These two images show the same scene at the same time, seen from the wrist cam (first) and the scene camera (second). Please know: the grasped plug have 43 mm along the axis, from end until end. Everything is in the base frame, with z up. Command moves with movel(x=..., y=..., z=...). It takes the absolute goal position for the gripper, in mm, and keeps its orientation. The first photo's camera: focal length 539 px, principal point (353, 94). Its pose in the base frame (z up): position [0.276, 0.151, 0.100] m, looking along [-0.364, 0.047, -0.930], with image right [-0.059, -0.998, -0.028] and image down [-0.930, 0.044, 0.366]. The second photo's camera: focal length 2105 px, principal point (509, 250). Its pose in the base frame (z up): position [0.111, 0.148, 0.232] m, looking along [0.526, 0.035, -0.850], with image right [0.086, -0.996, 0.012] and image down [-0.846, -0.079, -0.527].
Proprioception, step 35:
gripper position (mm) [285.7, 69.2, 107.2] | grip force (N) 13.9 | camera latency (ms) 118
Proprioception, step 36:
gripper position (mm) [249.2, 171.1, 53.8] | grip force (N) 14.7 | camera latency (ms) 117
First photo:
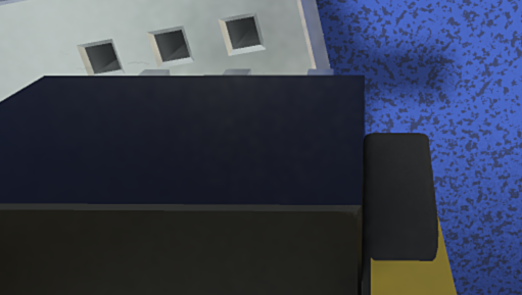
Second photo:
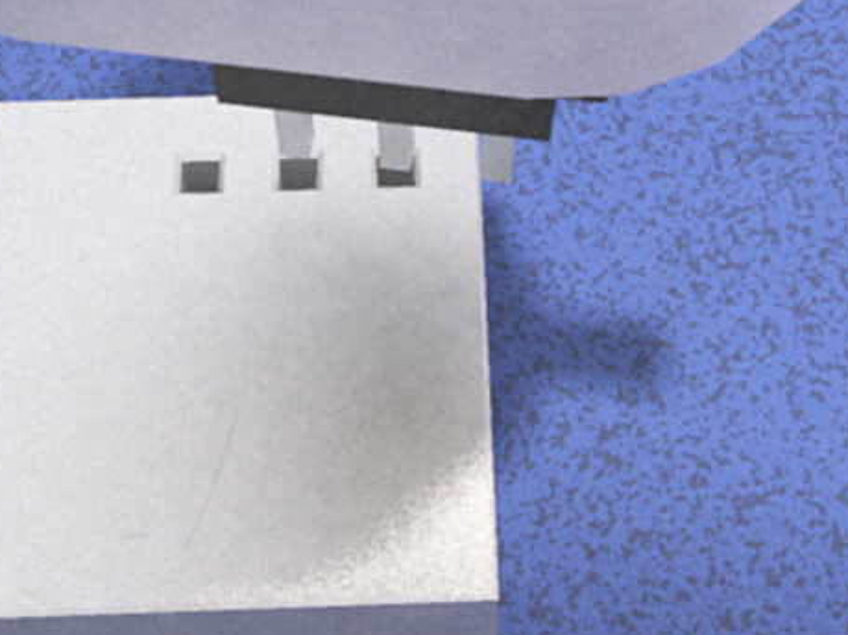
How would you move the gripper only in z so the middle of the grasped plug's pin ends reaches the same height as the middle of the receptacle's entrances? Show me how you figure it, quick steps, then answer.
Now at [249.2, 171.1, 53.8]
Move by [0.0, 0.0, -9.2]
x: 249.2 + 0.0 = 249.2
y: 171.1 + 0.0 = 171.1
z: 53.8 - 9.2 = 44.6
Answer: movel(x=249.2, y=171.1, z=44.6)
